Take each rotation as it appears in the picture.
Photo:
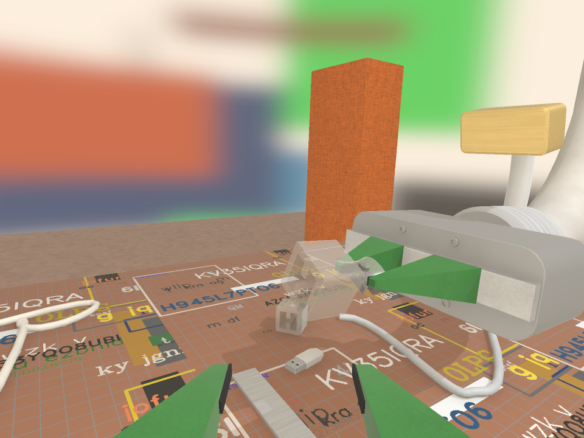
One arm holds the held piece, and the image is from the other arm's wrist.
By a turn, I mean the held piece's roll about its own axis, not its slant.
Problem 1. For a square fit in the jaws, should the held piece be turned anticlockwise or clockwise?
anticlockwise

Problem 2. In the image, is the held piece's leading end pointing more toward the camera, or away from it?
toward
